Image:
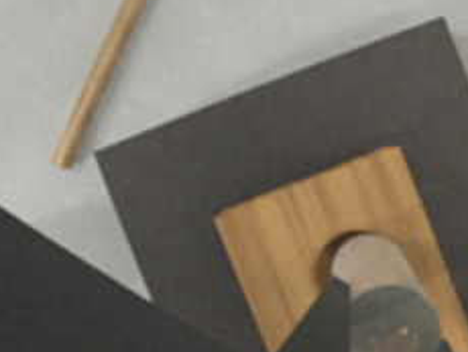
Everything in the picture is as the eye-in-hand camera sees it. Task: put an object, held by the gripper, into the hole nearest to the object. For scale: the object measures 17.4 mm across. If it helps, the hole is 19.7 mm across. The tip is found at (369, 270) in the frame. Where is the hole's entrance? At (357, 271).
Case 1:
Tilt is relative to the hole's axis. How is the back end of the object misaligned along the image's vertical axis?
Tilted down
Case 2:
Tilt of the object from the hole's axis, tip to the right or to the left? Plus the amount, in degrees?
right, 2°
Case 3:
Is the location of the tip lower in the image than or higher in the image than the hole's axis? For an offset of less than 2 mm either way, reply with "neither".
neither
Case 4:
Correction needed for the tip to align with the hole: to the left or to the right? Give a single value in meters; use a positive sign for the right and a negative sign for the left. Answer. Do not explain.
-0.003
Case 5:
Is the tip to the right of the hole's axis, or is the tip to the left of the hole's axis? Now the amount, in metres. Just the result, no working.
right, 0.003 m
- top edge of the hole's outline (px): (357, 230)
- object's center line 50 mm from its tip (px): (385, 320)
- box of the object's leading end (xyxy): [335, 237, 402, 303]
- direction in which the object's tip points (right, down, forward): [-0.08, -0.08, 0.99]
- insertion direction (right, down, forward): [-0.11, -0.03, 0.99]
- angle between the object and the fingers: 6°
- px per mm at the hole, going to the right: 4.2
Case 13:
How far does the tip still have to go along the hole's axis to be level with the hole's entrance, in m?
Can't tell exactly from nearly end-on: probably 0.000 to 0.006 m. A side view would settle it.
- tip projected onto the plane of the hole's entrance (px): (368, 269)
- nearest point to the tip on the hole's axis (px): (358, 272)
